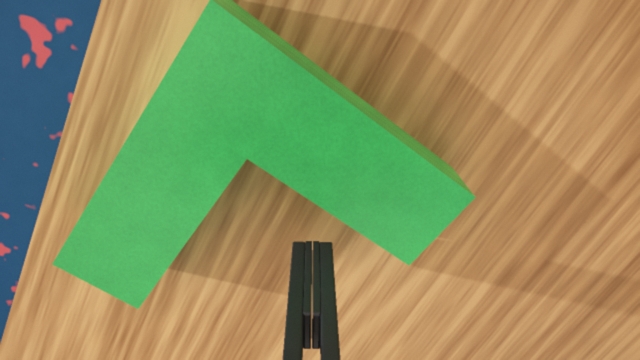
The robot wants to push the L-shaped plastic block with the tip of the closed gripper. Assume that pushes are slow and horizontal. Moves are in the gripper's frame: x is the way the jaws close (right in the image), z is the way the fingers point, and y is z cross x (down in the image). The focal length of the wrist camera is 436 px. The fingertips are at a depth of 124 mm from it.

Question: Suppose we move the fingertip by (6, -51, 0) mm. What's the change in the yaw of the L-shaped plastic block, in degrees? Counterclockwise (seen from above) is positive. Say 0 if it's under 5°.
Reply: 41
